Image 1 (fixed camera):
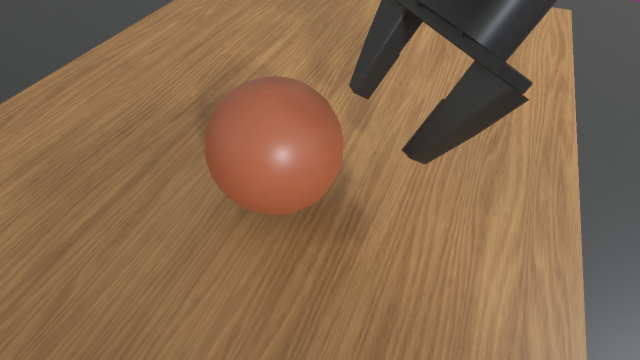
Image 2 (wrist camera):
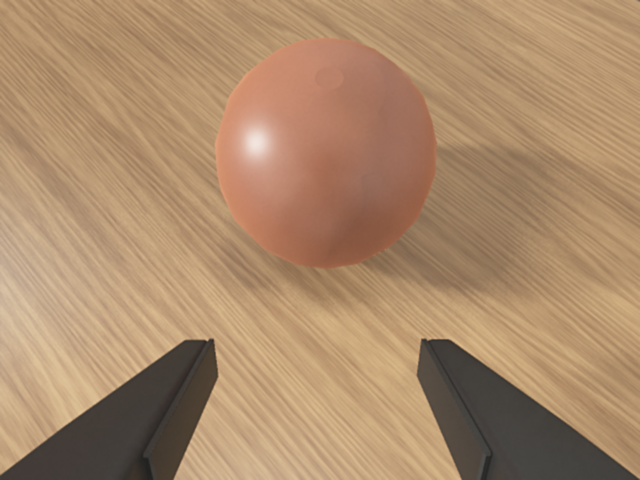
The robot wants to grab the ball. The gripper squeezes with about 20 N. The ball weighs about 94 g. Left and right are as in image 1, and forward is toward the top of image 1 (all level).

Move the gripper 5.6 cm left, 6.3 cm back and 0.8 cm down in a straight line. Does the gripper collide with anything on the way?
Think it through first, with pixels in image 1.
Path of the gripper's tip: (383, 122) to (267, 225)
Height above the table: 3.3 cm to 2.5 cm
After 2.7 cm, a finger hits the ball at (323, 116).
Answer: Yes
